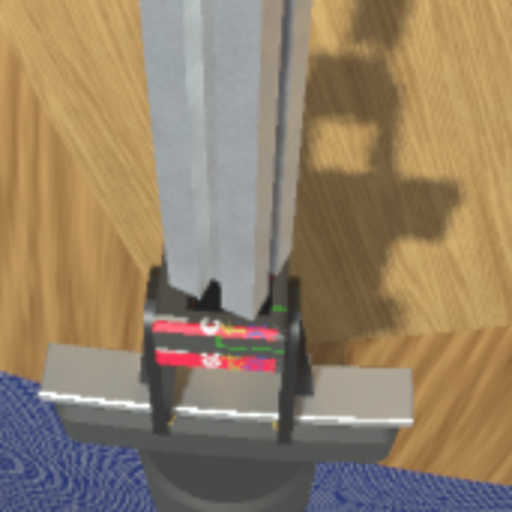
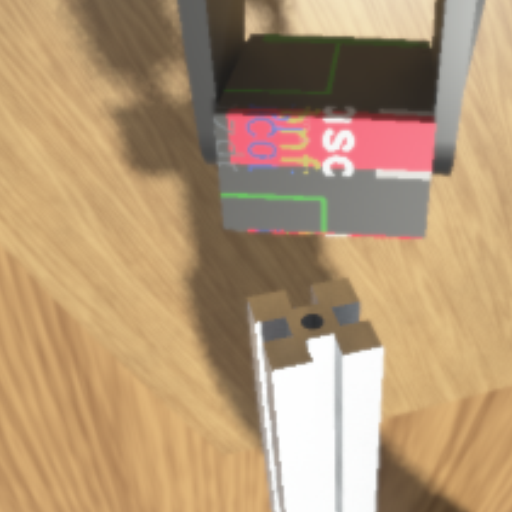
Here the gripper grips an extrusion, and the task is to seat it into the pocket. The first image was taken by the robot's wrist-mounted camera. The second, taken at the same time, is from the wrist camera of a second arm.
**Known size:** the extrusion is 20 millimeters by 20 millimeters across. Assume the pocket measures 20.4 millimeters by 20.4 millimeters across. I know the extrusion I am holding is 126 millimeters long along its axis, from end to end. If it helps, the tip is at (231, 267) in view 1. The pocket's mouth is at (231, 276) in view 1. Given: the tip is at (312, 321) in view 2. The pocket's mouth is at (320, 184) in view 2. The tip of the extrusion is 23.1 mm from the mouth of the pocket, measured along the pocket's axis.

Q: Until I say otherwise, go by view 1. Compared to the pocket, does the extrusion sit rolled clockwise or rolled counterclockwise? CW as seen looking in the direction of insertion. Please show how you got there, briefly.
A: Across its tip, its midline runs from (190, 250) to (272, 284)
Matched to the pocket, that would run from (186, 264) to (276, 270)
So it's rolled about 22° clockwise
Answer: Clockwise

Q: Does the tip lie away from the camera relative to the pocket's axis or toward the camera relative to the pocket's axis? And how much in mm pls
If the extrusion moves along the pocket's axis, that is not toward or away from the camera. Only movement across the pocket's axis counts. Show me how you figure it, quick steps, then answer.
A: View 1: tip at (231, 267), pocket at (231, 276)
View 2: tip at (312, 321), pocket at (320, 184)
Let g be the gap along the axis, d the offset away from view 1's camera, and s the offset to the right in view 1
s ≈ -0.1 mm
In view 1 it looks 2.1 mm out along the axis: 0.48 g + 0.88 d = 2.1
In view 2 it looks 24.8 mm out along the axis: 0.84 g - 0.54 d - 0.1 s = 24.8
Solving: g = 23.0 mm, d = -10.2 mm
Answer: Toward, 10.2 mm

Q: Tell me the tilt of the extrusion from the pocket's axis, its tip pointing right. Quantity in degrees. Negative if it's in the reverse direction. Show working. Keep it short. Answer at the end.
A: Tip at (231, 267)
50 mm back along its center line: (229, 133)
If it were straight, that would be at (229, 133)
The difference has a component of 0.1 px right
At about 5.56 px/mm, that's 0.1 / 5.56 = 0.0 mm
Its tail end leans asin(0.0 / 50) = 0° that way
Answer: 0

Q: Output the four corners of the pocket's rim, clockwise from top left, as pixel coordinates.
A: (194, 238), (275, 244), (271, 316), (186, 310)

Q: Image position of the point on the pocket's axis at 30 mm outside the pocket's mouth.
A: (230, 212)

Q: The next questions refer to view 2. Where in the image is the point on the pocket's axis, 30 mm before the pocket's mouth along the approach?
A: (322, 312)

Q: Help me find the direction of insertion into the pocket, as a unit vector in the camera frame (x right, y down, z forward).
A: [0.05, -0.79, -0.61]

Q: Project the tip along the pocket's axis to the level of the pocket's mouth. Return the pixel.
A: (309, 218)

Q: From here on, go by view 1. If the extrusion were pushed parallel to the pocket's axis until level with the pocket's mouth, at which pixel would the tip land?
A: (231, 313)
